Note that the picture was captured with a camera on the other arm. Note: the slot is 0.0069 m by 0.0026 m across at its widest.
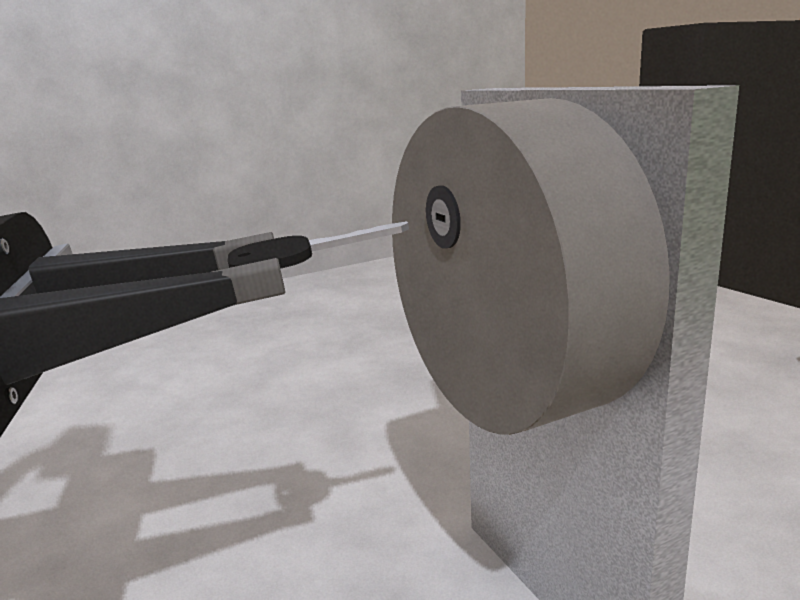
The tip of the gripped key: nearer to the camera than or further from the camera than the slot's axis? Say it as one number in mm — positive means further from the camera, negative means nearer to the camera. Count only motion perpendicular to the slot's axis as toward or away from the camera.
1
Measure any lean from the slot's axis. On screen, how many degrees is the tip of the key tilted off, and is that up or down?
2.6°, up
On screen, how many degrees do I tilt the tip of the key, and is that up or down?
2.6°, down
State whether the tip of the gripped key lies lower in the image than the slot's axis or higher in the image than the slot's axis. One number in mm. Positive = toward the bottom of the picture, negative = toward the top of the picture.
1
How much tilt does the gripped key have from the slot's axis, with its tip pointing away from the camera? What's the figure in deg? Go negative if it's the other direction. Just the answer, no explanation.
-14.3
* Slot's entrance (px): (440, 217)
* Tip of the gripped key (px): (407, 225)
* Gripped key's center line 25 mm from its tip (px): (335, 240)
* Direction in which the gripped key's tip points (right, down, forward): [0.96, -0.22, 0.16]
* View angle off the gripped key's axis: 78.9°
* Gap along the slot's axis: 12 mm
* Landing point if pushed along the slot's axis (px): (440, 220)
